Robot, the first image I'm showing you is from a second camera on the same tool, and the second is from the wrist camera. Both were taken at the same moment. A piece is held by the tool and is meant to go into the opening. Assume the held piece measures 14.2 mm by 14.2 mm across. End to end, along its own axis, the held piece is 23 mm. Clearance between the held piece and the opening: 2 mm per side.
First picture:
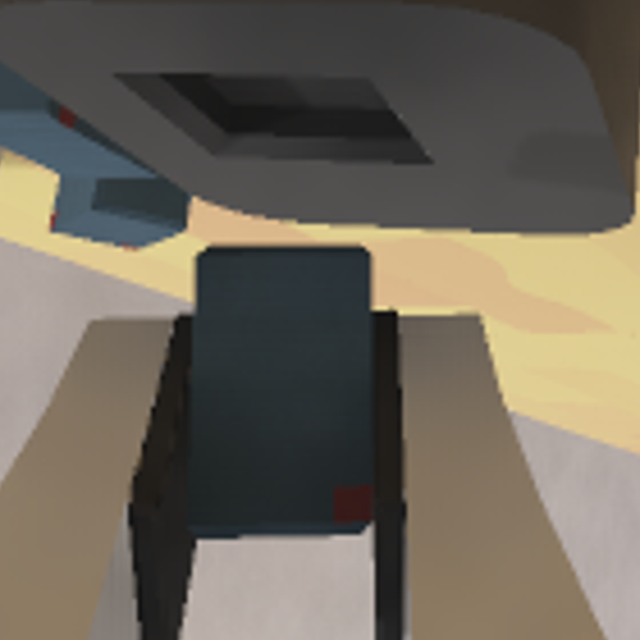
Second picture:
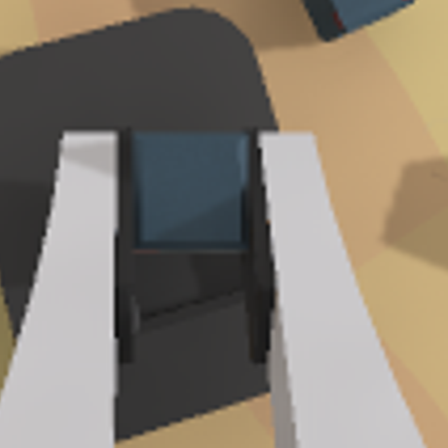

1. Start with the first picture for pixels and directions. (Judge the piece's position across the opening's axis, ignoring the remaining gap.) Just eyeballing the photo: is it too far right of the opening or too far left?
It's too far right.
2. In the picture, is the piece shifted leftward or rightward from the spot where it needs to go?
It's shifted rightward.
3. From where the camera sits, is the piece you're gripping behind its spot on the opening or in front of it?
Behind
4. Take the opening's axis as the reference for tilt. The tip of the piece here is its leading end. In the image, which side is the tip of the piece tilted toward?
Left
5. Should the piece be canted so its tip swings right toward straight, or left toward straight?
Right
